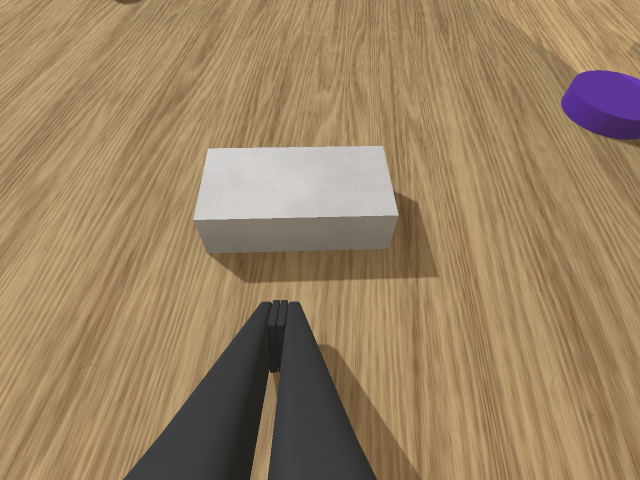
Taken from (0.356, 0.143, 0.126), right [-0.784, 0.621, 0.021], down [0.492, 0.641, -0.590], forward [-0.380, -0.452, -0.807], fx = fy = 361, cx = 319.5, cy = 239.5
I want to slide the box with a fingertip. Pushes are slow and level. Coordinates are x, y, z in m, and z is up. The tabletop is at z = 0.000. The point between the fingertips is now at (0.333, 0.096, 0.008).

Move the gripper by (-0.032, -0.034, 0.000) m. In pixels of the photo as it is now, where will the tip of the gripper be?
(297, 218)

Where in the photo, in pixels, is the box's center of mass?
(297, 198)

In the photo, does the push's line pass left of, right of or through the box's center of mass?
Through it

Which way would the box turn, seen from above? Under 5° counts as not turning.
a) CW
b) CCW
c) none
c
